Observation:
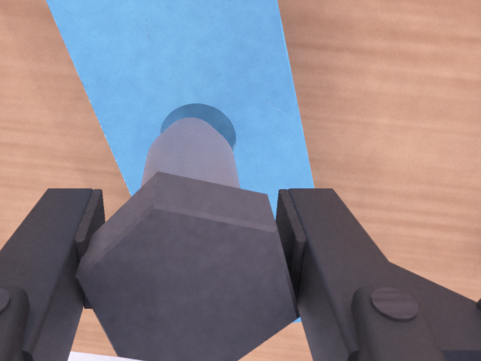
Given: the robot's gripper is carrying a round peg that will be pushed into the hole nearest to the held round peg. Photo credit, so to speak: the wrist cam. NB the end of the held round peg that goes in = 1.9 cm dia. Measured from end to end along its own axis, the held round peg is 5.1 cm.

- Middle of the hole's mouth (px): (197, 139)
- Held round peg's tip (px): (190, 143)
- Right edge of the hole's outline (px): (235, 145)
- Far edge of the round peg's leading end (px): (186, 167)
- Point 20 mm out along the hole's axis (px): (190, 182)
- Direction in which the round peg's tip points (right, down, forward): [0.00, -0.45, 0.89]
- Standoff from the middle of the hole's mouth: 7 mm
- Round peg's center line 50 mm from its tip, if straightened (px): (159, 310)
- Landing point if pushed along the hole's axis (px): (192, 130)
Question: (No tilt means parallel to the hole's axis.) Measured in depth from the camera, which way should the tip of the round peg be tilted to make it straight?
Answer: Toward the camera
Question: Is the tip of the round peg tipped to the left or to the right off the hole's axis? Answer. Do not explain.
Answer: Left
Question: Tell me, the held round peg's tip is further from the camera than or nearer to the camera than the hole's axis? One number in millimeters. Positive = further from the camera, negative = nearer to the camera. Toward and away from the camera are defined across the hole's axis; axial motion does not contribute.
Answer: -2
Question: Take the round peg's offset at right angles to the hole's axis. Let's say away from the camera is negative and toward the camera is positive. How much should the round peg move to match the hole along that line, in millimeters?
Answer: -2 mm
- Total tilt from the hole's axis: 7 degrees
